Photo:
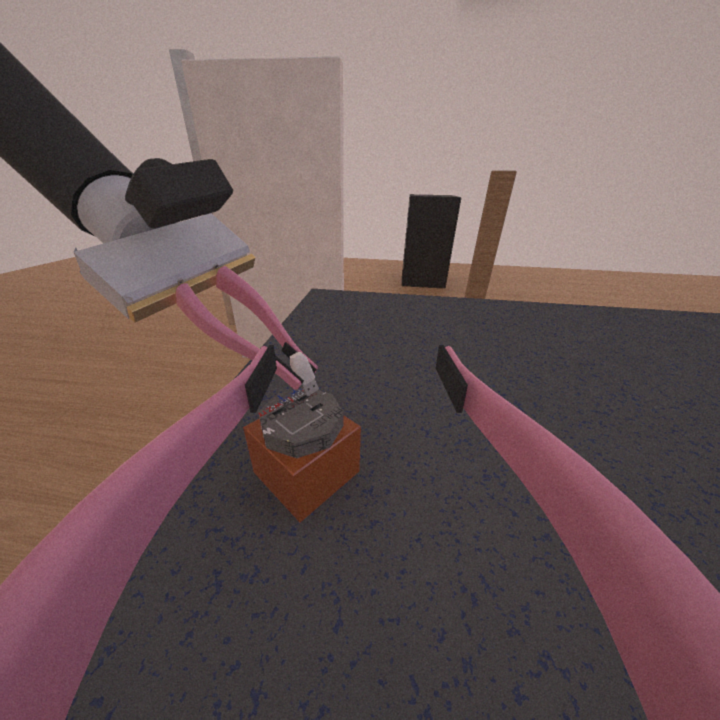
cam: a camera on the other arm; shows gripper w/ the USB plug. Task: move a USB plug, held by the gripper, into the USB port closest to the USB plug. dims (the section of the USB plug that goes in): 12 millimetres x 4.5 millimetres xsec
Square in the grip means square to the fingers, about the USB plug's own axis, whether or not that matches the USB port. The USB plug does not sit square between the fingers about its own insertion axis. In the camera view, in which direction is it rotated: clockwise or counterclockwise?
Clockwise
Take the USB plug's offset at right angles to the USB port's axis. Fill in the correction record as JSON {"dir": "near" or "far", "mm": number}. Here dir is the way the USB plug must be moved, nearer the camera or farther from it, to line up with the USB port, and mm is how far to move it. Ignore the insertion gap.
{"dir": "near", "mm": 4}
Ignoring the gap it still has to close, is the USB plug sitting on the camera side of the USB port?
No
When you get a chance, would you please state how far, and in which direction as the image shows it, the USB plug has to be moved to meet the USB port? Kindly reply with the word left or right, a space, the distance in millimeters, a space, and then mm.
right 3 mm
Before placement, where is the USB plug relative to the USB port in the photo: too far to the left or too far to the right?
It's too far to the left.
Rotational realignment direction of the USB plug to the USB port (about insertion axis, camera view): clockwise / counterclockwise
counterclockwise
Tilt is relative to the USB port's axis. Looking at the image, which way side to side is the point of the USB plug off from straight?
Right
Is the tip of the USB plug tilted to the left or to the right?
The tip is tilted to the right.
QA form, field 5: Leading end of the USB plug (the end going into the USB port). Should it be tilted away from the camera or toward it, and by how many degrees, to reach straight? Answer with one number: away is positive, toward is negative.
4°
